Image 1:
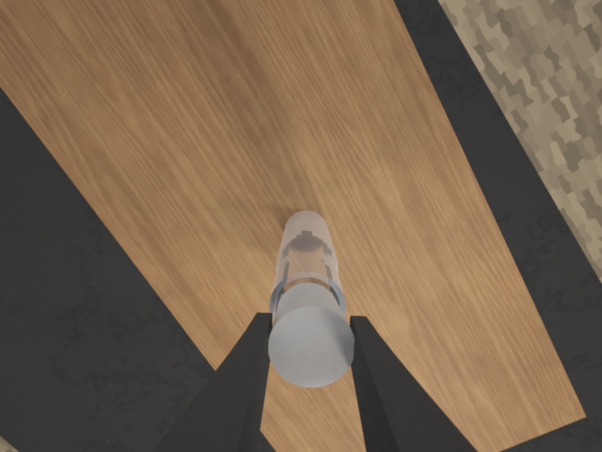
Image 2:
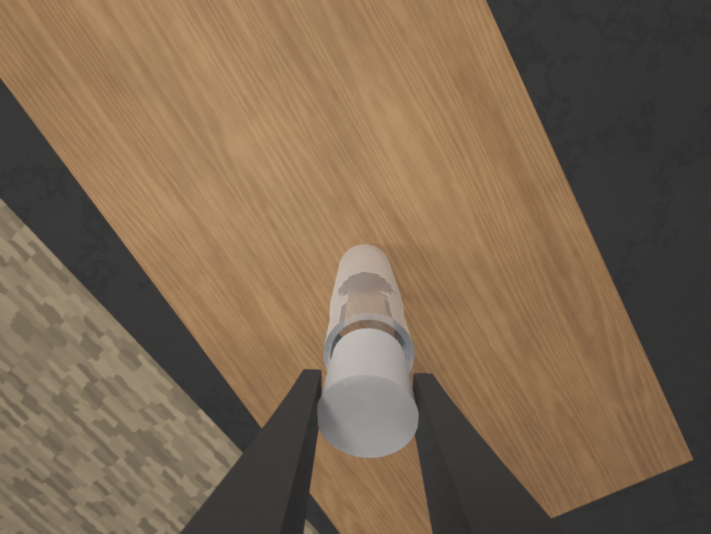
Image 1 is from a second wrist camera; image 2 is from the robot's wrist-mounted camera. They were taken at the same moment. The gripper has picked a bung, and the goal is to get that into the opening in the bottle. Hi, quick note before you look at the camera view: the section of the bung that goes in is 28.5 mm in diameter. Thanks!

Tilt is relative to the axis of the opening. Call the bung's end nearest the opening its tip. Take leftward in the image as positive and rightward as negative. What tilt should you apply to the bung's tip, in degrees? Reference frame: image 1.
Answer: -2°

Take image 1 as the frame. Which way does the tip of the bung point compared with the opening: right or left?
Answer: Left
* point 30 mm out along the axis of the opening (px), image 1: [308, 349]
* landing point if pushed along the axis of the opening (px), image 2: [368, 355]
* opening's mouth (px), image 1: [307, 307]
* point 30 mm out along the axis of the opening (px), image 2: [370, 402]
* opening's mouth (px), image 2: [368, 355]
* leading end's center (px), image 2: [368, 360]
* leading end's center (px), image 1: [307, 312]
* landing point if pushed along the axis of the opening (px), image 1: [307, 307]
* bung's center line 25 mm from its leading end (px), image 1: [310, 341]

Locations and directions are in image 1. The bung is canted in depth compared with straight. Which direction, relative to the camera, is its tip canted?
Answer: Away from the camera

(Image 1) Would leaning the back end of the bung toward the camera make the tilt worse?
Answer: Yes

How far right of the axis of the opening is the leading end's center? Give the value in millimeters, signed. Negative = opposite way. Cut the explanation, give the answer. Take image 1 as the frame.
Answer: 0.1
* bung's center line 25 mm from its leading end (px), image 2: [367, 407]
